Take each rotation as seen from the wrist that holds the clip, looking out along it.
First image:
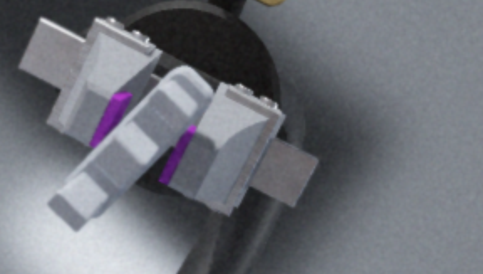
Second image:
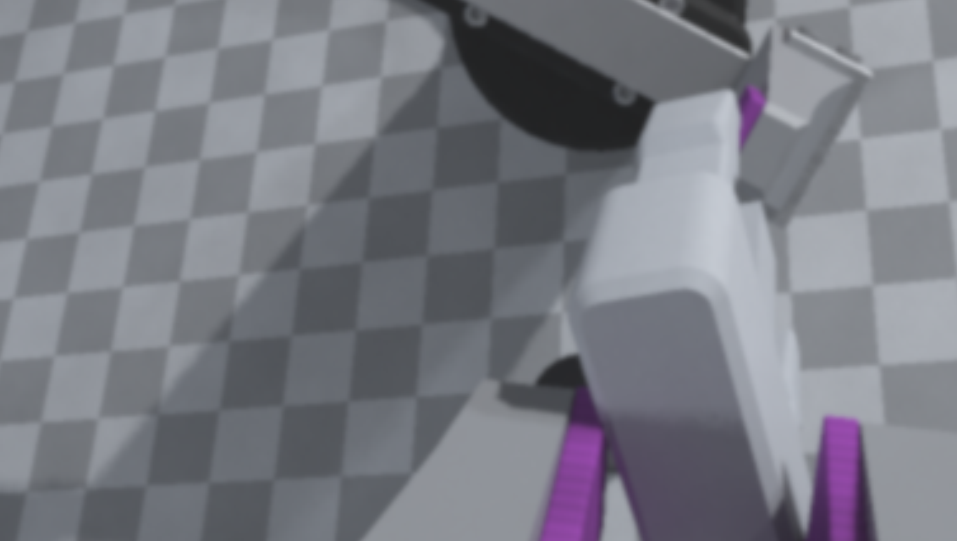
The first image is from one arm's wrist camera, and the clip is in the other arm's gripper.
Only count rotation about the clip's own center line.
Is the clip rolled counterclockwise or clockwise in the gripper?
Counterclockwise
